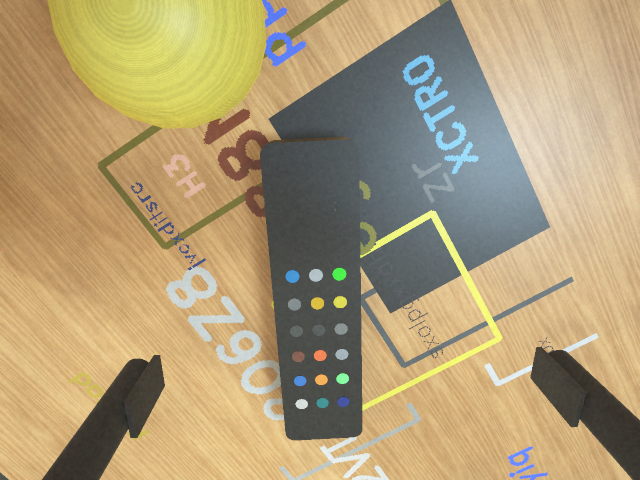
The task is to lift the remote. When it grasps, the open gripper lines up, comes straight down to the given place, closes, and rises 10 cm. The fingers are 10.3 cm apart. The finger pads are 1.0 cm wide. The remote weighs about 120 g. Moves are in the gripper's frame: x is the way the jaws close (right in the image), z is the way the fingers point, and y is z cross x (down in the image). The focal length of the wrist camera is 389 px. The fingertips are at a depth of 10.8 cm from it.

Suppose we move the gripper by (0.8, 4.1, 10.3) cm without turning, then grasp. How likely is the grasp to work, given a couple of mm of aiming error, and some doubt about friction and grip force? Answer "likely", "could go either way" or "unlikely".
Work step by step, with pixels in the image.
Open fingertips: (253, 314) and (435, 311)
Their height above the table: 0.7 cm
Way in: clear.
The fingers overlap it by 1.2 cm from their tips.
Width at the pads: 4.6 cm
Once gripped, the pads press on it about 5° from head-on.
Weight: about 120 g
Center of mass: (317, 301), 0.9 cm horizontally from the middle of where it's gripped
The pads can hold that.
Answer: likely
